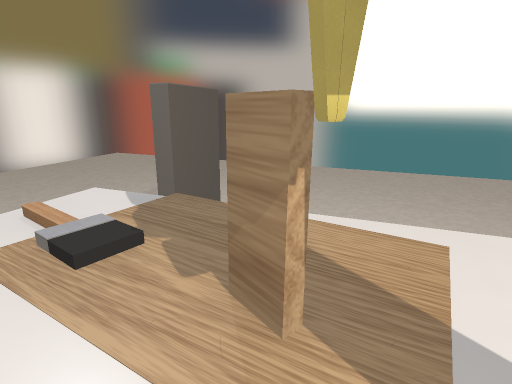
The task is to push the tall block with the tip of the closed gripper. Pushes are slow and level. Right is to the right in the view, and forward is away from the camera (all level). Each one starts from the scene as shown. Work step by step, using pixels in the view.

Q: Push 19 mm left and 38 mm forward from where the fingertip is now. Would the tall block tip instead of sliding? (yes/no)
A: Center of mass: (263, 211)
Path: (329, 121) to (271, 117)
The push is 113 mm up, and the edge of the base is 27 mm past the center of mass.
Tipping takes table friction over about 0.2, and most tables have more.
Answer: yes

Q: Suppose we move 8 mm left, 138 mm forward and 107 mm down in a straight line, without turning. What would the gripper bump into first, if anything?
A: Path of the gripper's tip: (329, 121) to (276, 237)
Height above the table: 113 mm to 5 mm
After 28 mm, a finger hits the tall block at (296, 89).
Answer: The tall block

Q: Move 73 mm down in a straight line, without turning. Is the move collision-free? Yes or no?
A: Path of the gripper's tip: (329, 121) to (317, 295)
Height above the table: 113 mm to 40 mm
Nothing is in the way.
Answer: Yes
